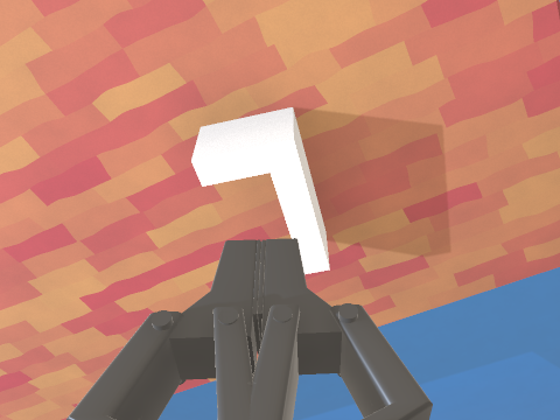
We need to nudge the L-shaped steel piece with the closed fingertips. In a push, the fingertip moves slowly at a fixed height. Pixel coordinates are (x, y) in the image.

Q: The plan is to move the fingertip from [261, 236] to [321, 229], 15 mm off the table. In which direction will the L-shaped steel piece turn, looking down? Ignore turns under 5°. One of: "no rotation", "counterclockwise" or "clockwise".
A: counterclockwise
